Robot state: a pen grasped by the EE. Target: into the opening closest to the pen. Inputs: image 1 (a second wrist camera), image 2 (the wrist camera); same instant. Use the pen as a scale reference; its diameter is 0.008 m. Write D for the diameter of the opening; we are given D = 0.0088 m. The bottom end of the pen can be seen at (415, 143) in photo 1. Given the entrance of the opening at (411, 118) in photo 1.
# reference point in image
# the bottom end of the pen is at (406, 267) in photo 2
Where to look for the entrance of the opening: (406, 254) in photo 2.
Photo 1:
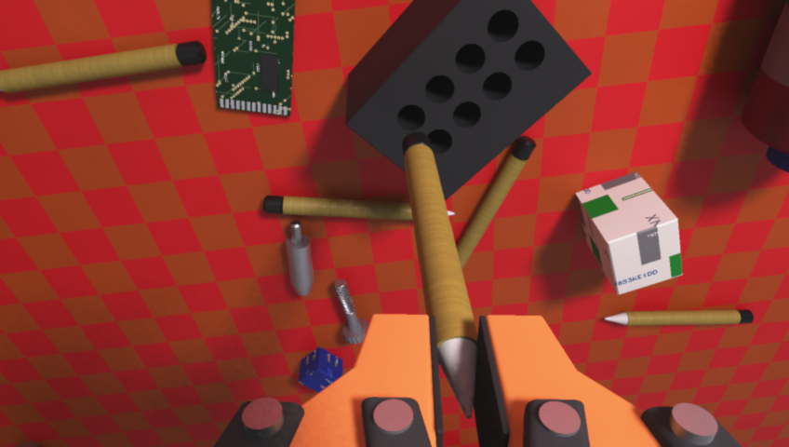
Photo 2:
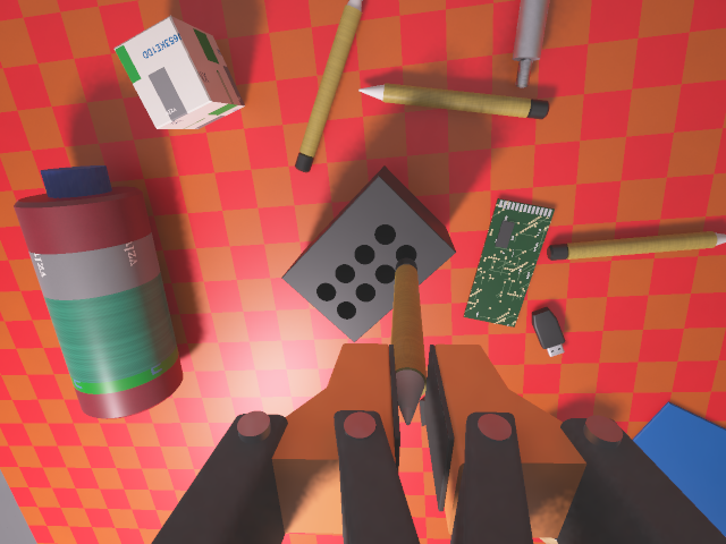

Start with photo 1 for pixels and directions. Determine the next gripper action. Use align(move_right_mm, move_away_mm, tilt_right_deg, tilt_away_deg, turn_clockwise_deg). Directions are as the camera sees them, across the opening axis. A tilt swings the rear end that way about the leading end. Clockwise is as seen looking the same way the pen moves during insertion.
align(0.0, -0.2, 0, 0, 0)
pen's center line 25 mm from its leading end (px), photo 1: (425, 191)
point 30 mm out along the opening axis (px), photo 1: (420, 167)
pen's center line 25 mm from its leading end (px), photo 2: (406, 292)
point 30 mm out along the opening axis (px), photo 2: (406, 280)
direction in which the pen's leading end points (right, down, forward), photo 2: [0.10, -0.33, 0.94]
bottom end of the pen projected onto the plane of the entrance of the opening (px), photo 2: (406, 254)
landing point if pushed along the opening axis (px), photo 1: (411, 118)
